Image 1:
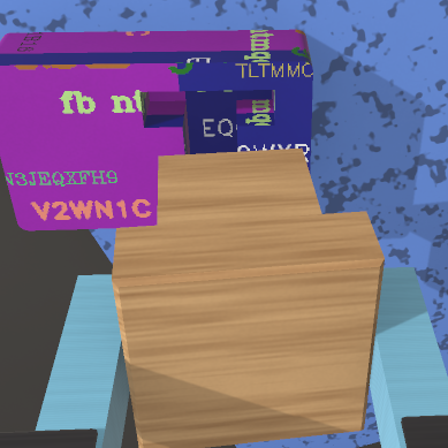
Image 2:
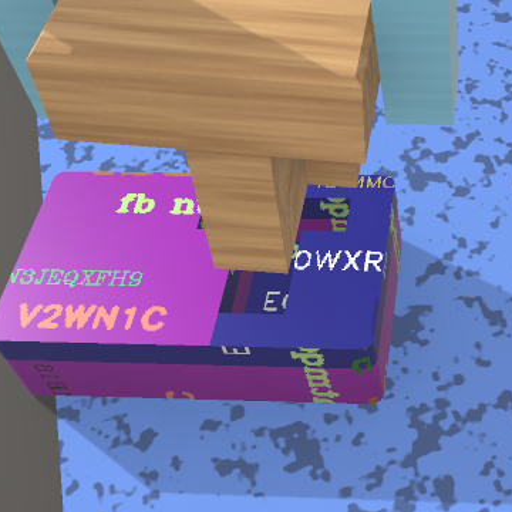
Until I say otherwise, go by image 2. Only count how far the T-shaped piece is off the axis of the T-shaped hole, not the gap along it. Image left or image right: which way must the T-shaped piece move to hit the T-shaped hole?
Image left
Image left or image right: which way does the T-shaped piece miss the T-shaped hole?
Image right
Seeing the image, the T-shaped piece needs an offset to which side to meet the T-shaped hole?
The left
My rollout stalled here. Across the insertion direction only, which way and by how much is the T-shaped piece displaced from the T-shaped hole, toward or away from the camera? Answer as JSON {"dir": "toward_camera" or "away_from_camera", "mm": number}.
{"dir": "toward_camera", "mm": 7.3}
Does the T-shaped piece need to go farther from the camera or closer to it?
Farther from the camera, by 7.3 mm.
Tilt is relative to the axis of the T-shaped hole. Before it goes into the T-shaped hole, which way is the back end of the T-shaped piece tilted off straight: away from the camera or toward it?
The back end is tilted 1.6° toward the camera.
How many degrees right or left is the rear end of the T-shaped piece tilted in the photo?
4.3° right.
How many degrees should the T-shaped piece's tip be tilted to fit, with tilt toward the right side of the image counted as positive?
4.3°
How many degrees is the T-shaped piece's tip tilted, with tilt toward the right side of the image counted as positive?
-4.3°
